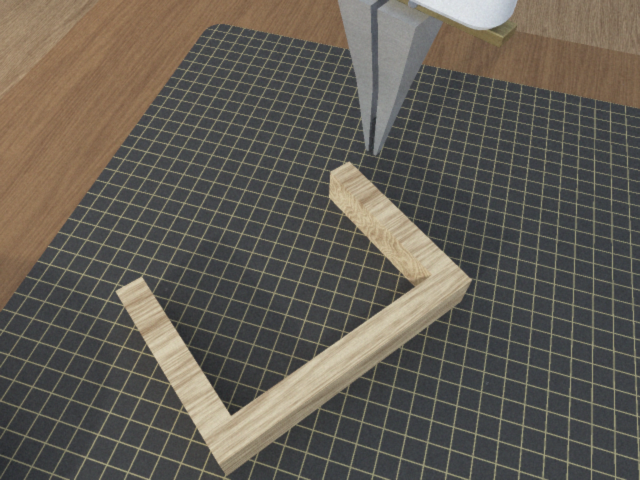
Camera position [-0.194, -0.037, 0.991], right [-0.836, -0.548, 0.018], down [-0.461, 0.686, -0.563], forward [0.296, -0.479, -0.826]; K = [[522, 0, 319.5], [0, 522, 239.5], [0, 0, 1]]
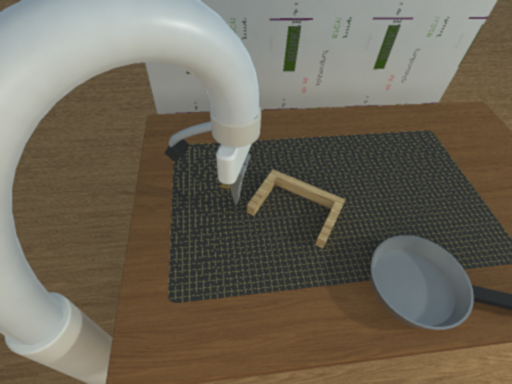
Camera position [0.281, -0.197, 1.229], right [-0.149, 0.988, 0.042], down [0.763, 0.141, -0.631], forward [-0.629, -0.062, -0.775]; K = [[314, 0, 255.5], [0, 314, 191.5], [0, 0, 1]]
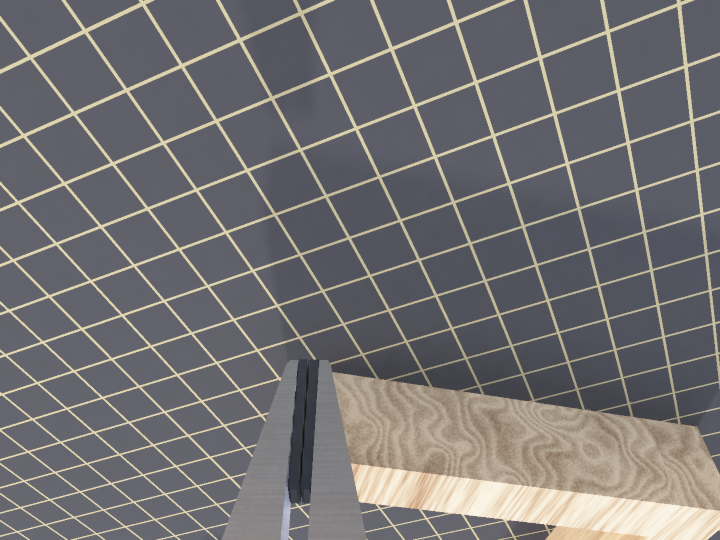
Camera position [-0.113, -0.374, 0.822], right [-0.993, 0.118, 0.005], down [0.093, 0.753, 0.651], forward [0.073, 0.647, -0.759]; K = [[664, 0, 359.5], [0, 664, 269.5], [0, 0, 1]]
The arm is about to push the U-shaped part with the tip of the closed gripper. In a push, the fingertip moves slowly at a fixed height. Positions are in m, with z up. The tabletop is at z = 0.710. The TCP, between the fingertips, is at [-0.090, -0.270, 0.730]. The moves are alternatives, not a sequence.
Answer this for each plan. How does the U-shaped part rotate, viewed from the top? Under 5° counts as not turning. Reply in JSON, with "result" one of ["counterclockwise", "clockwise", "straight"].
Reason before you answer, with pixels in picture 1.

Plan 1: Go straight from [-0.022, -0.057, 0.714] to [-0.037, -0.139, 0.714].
Center of mass: [315, 319]
Path: [70, 354] to [190, 261]
Looking along the push, its line passes 0.086 m left of the center of mass.
Pushing on the left turns it clockwise.
Answer: {"result": "clockwise"}

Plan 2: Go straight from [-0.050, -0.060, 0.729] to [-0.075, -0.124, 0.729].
Center of mass: [315, 319]
Path: [102, 366] to [218, 299]
Looking along the push, its line passes 0.039 m left of the center of mass.
Pushing on the left turns it clockwise.
Answer: {"result": "clockwise"}
